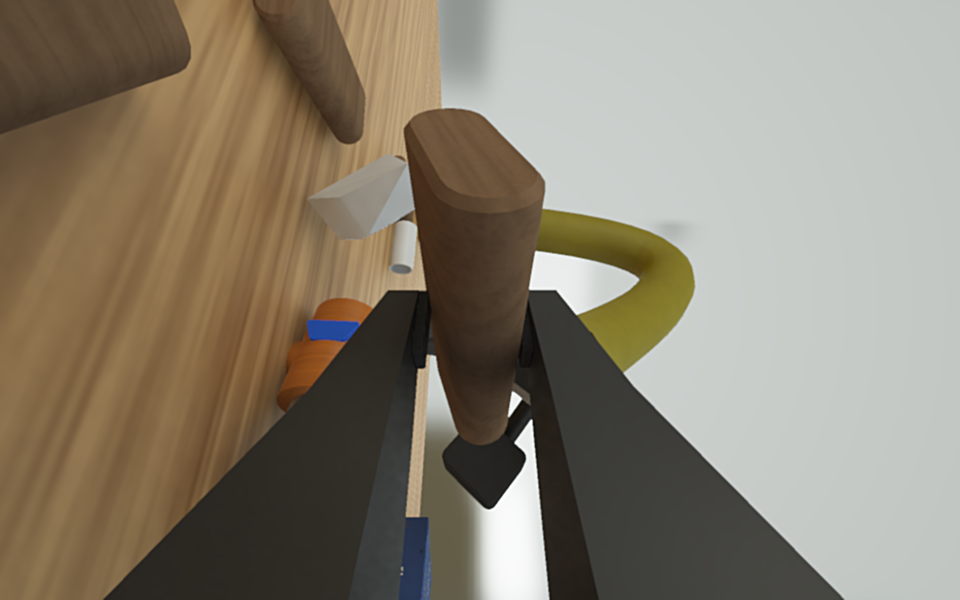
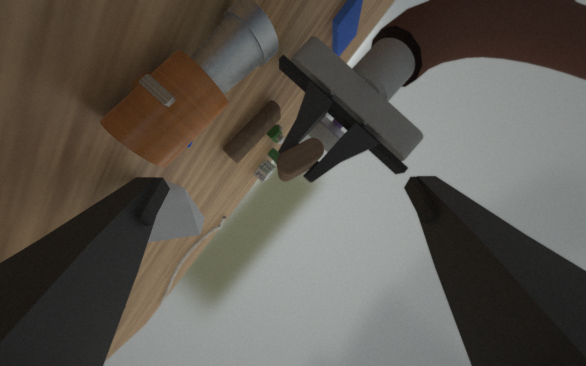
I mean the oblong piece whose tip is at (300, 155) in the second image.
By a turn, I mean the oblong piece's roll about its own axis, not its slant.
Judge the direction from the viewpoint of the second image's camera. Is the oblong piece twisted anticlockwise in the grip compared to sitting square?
no
